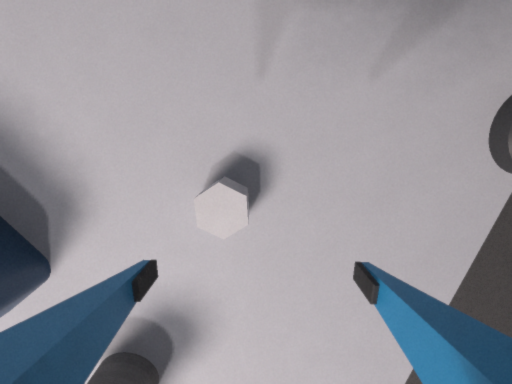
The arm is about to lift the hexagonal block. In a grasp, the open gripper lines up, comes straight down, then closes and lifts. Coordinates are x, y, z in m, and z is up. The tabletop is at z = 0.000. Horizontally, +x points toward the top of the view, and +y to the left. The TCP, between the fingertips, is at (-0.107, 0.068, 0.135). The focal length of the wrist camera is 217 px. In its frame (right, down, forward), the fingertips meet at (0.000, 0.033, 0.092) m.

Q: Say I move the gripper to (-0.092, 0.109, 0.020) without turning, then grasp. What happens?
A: A finger catches its edge, and pushes it aside.
